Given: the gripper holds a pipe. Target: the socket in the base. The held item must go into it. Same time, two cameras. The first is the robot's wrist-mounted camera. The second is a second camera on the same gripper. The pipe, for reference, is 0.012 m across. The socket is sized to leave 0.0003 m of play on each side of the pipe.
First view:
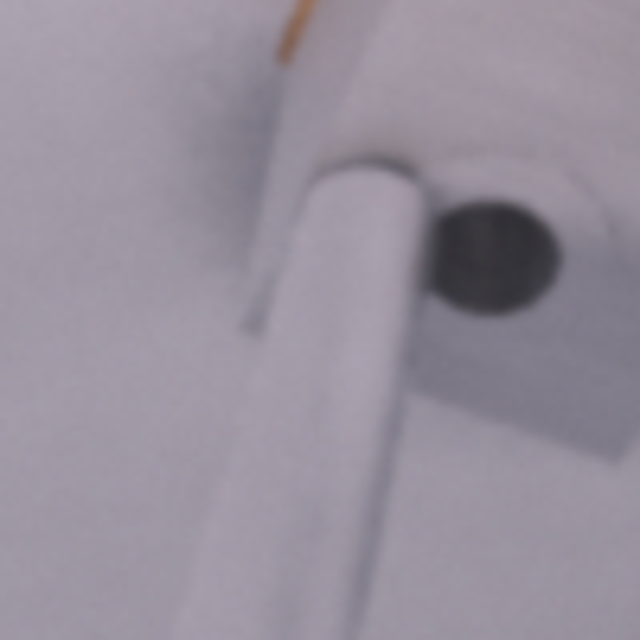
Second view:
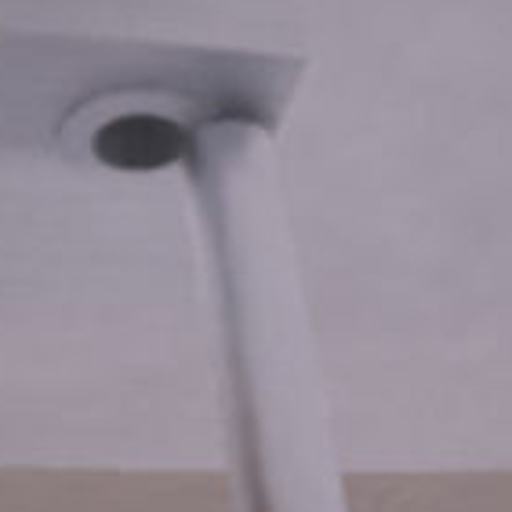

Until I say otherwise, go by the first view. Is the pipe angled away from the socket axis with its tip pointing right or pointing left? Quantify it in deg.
Right, 3.8 degrees

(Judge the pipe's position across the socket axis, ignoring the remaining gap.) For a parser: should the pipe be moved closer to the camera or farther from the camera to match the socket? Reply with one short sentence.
It should be moved farther from the camera.

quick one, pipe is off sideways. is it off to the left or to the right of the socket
to the left

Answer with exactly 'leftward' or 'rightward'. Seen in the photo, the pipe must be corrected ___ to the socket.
rightward
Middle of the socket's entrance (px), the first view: (490, 259)
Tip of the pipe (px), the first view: (369, 227)
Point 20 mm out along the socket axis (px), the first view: (487, 403)
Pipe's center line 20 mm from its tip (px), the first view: (335, 367)
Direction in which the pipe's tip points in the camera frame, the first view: [0.22, -0.54, 0.81]
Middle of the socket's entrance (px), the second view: (140, 143)
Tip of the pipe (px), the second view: (225, 149)
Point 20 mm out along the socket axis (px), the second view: (145, 279)
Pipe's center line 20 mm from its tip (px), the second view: (248, 282)
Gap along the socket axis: 0.5 mm
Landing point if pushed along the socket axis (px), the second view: (225, 146)
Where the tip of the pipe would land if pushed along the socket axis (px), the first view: (369, 223)
